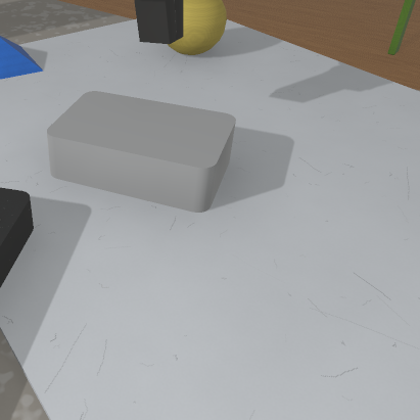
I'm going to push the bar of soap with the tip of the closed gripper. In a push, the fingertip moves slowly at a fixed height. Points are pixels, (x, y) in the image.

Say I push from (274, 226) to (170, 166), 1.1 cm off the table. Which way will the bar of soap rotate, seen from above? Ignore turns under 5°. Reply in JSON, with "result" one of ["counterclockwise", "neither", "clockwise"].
{"result": "neither"}
